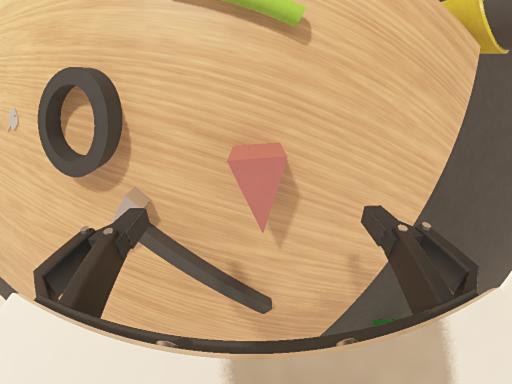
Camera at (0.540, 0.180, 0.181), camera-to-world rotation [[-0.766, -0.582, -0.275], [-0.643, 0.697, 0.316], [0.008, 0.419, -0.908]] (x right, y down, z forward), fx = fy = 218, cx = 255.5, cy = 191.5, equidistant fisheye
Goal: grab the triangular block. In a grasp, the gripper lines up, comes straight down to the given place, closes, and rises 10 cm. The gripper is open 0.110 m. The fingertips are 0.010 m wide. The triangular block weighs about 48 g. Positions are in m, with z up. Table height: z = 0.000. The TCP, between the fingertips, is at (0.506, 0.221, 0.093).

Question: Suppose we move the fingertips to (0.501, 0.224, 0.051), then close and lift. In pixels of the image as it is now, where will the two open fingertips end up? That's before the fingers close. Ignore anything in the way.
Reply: (176, 191) and (336, 190)

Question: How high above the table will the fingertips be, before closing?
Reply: 0.051 m

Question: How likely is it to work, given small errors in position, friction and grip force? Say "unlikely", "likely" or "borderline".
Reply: unlikely
